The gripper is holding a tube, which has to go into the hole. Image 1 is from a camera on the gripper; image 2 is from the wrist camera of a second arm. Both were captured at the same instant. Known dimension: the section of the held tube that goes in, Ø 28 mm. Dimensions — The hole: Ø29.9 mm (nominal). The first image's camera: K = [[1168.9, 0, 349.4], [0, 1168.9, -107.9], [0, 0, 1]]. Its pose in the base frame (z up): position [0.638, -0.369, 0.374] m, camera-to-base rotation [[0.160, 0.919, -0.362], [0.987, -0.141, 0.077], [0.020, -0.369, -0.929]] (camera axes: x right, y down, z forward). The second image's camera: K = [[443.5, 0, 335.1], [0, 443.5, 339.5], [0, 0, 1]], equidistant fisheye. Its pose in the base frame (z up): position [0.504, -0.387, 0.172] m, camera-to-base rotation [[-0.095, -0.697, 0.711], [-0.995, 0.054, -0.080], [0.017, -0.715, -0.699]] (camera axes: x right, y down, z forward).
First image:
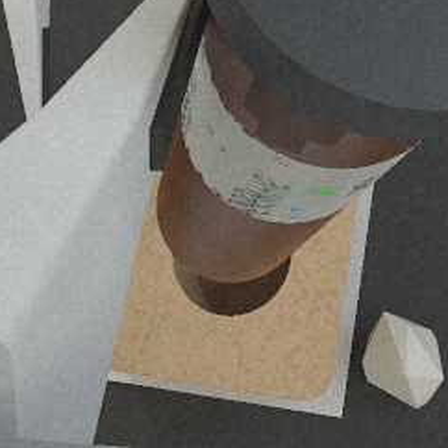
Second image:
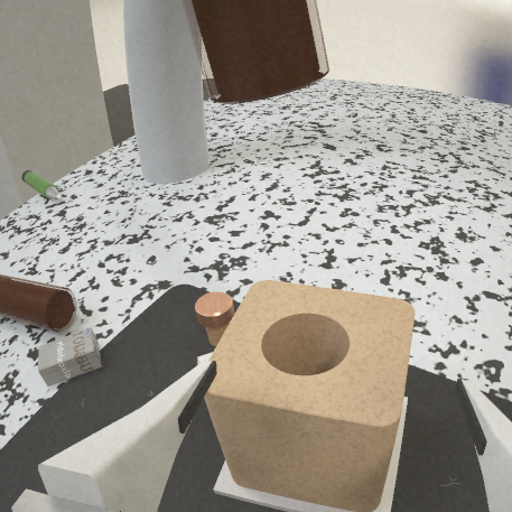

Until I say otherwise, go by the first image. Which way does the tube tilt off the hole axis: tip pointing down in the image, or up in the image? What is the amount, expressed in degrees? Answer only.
3° down
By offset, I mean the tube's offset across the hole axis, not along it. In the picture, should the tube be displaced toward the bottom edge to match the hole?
Yes
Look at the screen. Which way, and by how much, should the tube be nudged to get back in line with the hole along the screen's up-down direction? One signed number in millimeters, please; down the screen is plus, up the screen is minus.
+2 mm
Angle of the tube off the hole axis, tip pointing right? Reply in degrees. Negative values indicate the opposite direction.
-10
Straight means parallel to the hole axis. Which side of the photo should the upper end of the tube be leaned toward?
The left.
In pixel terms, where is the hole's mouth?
[232, 253]
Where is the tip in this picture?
[232, 204]
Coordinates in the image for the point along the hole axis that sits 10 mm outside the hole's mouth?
[229, 249]
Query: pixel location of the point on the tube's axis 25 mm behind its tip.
[248, 178]
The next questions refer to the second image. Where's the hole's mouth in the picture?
[305, 342]
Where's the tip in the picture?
[270, 85]
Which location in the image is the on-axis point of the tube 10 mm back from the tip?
[260, 45]
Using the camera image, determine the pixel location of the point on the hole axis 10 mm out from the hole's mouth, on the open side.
[304, 320]
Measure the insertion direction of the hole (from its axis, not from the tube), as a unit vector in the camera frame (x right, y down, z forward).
[-0.02, 0.72, 0.70]
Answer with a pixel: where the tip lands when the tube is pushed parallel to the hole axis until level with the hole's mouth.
[286, 345]
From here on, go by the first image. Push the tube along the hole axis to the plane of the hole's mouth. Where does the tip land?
[256, 244]
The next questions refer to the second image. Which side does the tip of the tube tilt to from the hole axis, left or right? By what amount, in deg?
11° right
